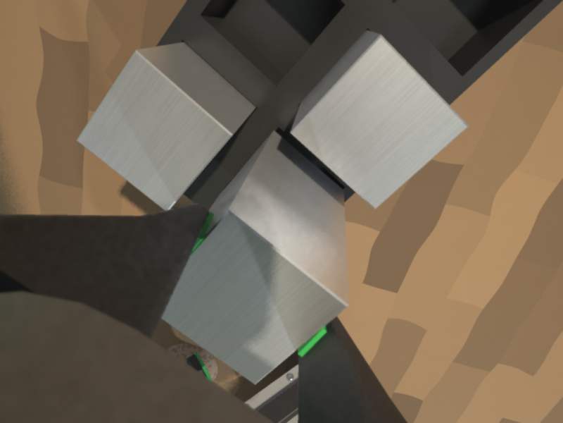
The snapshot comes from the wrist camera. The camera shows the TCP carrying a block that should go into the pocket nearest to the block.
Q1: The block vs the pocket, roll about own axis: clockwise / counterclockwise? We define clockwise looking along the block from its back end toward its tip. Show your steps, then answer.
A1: Across its tip, its midline runs from [246, 164] to [312, 219]
Matched to the pocket, that would run from [247, 163] to [311, 220]
So it's rolled about 2° counterclockwise
Answer: counterclockwise
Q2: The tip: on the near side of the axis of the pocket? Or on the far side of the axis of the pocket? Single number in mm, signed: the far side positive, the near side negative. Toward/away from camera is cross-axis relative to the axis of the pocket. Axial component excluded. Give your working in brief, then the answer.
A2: Tip at [280, 192], pocket at [282, 188]
Gap along the axis ≈ 9.7 mm
Pushed straight in, it lands at [282, 184]
Its miss has a component of 3.4 px to the near side
Scale that way ≈ 1.98 px/mm
Offset = 3.4 / 1.98 = 1.7 mm
Answer: -1.7
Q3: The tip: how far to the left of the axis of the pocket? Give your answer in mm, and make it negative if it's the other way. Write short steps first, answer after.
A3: Tip at [280, 192], pocket at [282, 188]
Gap along the axis ≈ 9.7 mm
Pushed straight in, it lands at [282, 184]
Its miss has a component of 1.5 px left
Scale that way ≈ 2.14 px/mm
Offset = 1.5 / 2.14 = 0.7 mm
Answer: 0.7
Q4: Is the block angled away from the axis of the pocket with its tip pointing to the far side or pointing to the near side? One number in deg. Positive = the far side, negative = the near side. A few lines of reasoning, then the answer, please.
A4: If it were straight, the block would be seen about 23° from end-on
It's seen about 23° from end-on
Its back end leans 23 - 23 = 0°
Answer: 0
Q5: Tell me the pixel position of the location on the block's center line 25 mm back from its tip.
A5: [272, 215]
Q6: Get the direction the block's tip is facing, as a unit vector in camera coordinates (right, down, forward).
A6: [0.12, -0.41, 0.91]
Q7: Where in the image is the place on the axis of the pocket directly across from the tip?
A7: [280, 196]
